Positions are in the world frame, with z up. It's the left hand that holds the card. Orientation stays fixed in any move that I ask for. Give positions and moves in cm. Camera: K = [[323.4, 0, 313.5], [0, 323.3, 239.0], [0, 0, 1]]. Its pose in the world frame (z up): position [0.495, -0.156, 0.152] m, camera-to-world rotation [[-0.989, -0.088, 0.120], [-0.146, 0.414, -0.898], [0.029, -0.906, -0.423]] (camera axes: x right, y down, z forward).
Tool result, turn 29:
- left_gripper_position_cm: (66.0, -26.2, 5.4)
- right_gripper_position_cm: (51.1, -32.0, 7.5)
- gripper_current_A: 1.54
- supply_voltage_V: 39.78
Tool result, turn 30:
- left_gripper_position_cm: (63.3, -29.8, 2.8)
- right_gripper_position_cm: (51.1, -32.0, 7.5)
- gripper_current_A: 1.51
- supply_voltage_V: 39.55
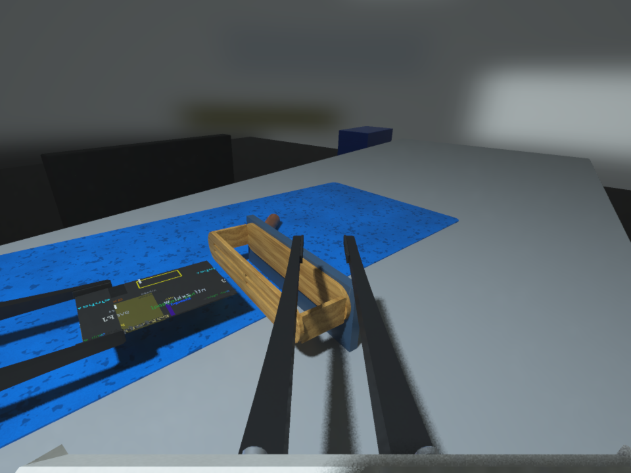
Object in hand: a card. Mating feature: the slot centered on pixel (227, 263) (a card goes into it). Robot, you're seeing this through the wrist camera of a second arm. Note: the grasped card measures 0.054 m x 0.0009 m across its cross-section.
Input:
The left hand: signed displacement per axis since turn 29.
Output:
(-2.7, -3.6, -2.6)
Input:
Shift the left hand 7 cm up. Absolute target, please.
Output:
(63.3, -29.8, 9.8)
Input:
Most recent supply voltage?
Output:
39.55 V
